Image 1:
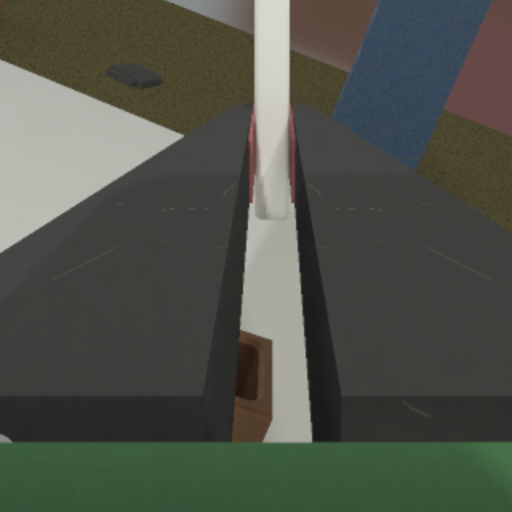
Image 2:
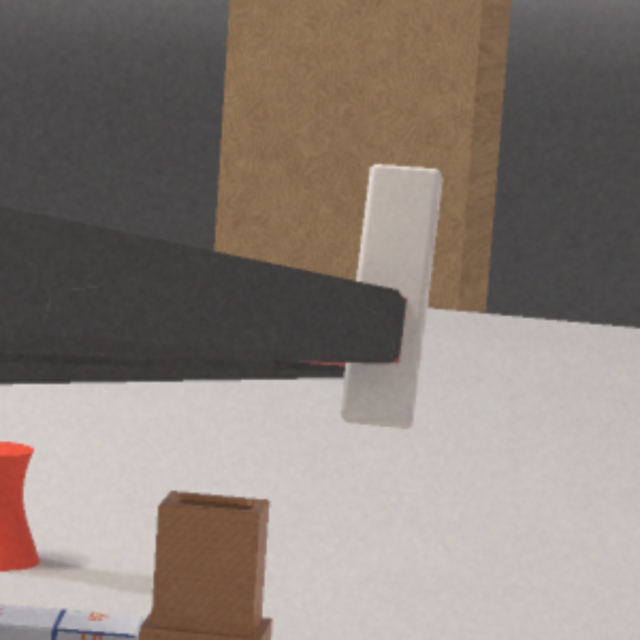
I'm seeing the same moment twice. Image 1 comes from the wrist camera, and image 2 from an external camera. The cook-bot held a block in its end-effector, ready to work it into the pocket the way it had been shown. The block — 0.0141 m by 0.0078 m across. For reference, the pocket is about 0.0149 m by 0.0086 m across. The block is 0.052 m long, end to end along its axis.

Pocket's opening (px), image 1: [239, 363]
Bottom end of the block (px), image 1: [272, 207]
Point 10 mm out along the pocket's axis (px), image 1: [256, 321]
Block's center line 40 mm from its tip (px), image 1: [272, 45]
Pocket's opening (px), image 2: [214, 501]
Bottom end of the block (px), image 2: [375, 423]
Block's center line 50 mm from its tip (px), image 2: [405, 180]
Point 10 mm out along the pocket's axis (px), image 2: [217, 453]
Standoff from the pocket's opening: 19.0 mm
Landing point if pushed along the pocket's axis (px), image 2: [369, 515]
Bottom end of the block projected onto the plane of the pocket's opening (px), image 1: [245, 273]
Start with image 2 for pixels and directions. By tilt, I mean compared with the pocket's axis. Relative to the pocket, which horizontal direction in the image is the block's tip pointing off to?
Left
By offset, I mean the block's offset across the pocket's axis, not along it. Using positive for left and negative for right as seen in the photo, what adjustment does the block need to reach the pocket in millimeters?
+31.0 mm
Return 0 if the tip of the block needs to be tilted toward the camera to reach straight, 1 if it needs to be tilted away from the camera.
1
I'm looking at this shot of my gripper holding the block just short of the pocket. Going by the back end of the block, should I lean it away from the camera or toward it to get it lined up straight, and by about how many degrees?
Toward the camera, 20°
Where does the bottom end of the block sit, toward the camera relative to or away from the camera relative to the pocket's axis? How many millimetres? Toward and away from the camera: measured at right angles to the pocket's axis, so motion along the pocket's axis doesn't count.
Toward, 3.2 mm
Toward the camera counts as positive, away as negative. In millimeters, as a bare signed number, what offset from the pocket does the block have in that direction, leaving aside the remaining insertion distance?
3.2
